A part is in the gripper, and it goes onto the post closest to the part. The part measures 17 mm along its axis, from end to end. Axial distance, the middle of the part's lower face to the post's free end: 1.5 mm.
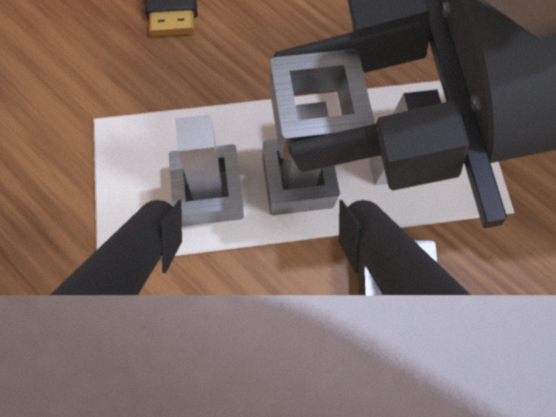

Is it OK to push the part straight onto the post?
Yes. It's lined up and straight, so guide it straight on.
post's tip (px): [311, 119]
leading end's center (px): [315, 116]
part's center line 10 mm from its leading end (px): [319, 102]
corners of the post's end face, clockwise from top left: [290, 105], [325, 101], [332, 133], [296, 137]
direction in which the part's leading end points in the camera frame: [-0.01, 0.37, 0.93]
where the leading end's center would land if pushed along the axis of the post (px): [315, 118]
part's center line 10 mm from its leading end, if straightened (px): [319, 102]
